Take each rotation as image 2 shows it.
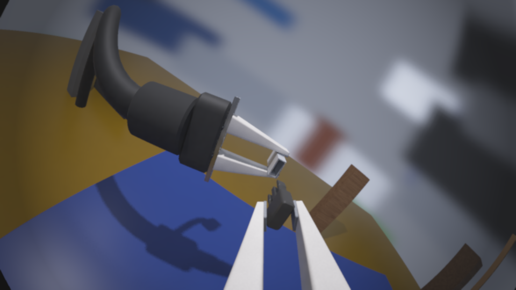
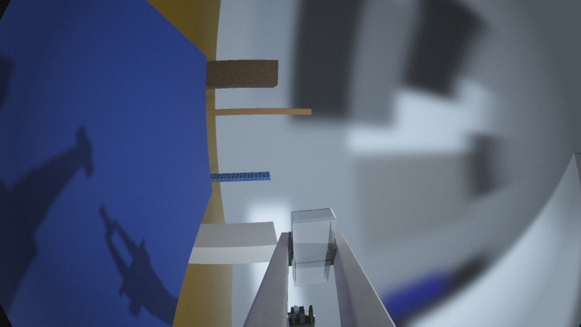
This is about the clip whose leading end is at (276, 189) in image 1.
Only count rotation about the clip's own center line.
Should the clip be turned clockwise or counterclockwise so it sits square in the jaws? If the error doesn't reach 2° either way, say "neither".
Clockwise
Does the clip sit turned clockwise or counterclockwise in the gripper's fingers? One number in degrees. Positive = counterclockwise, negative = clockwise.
29
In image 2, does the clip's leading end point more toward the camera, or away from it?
Toward
